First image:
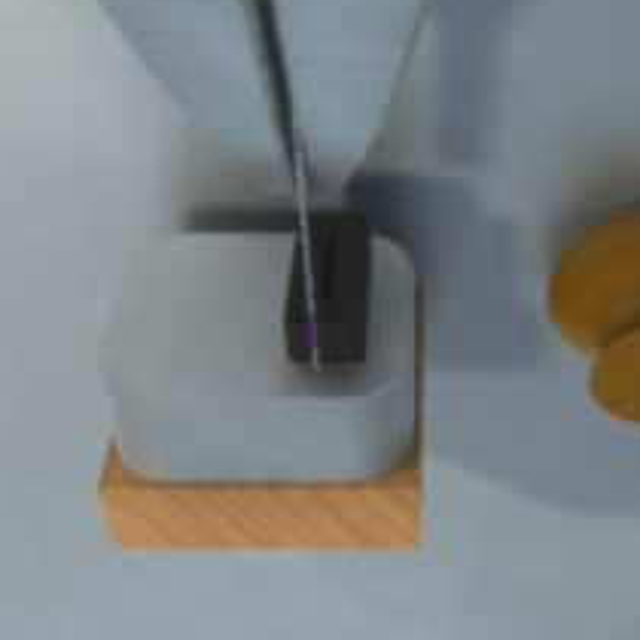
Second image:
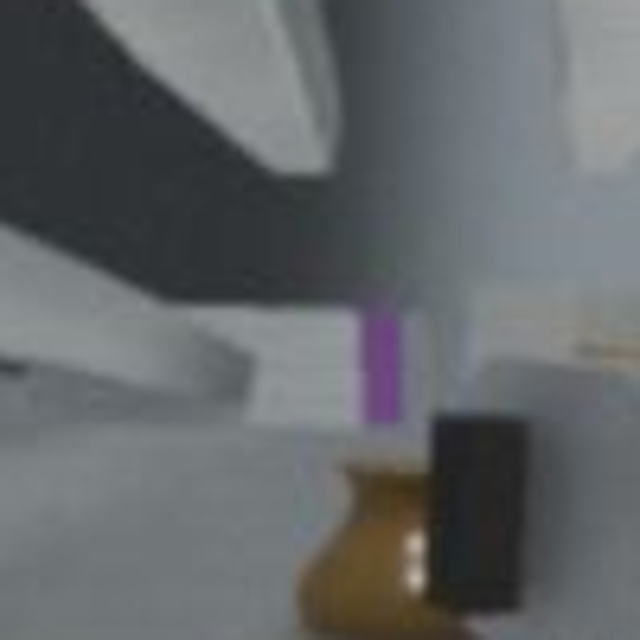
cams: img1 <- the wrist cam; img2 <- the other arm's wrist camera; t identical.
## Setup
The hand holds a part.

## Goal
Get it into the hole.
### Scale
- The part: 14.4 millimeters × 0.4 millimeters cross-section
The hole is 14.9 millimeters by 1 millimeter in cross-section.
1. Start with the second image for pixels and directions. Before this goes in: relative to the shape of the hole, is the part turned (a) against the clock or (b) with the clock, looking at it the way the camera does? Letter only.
a
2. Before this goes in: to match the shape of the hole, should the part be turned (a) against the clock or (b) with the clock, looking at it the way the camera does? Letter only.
b
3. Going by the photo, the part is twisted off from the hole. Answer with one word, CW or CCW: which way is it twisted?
CCW
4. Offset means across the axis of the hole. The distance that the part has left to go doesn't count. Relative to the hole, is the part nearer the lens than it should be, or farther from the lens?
Nearer
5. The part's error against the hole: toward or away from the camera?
Toward
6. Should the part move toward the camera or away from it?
away
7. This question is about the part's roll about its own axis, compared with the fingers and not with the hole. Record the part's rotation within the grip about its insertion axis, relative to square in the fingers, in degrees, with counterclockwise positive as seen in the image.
+8°
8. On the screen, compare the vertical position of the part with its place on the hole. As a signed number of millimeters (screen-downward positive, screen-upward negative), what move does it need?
+18 mm
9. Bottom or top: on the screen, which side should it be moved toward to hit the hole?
bottom
